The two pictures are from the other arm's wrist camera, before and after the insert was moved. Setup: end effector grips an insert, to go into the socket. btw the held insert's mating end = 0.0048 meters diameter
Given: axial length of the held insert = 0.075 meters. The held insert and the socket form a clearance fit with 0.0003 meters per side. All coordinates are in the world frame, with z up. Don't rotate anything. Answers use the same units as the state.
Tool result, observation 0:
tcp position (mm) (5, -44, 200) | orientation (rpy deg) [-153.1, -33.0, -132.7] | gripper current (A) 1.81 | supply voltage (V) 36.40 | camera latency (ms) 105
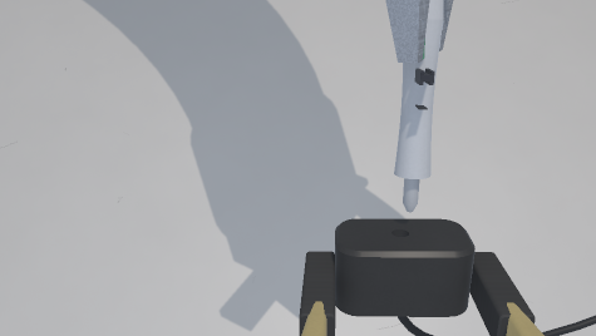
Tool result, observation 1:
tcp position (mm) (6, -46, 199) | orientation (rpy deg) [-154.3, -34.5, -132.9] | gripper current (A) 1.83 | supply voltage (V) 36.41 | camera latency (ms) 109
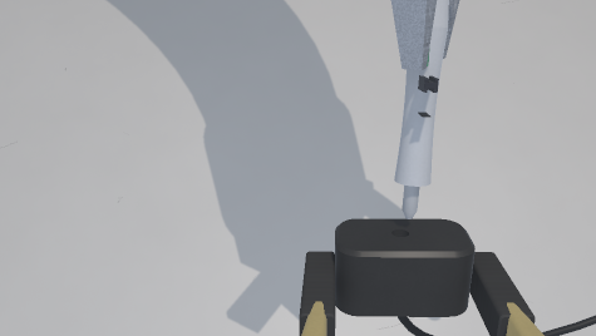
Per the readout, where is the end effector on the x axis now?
6
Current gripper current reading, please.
1.83 A
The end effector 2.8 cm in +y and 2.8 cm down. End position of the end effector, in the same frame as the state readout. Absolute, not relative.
(6, -18, 171)
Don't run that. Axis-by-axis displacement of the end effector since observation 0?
(1, -2, -1)
